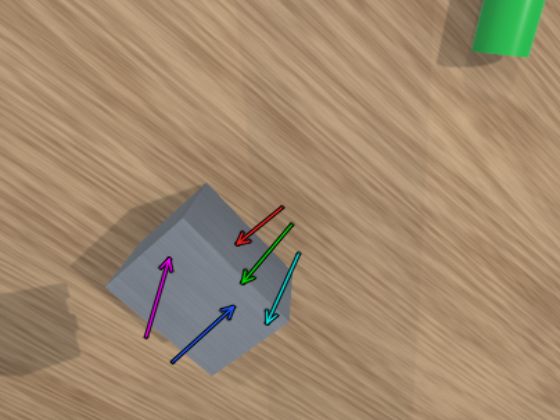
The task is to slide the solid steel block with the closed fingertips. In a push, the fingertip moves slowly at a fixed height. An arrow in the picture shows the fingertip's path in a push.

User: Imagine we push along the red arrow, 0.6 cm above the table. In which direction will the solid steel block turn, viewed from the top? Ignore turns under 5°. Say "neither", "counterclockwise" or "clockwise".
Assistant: neither
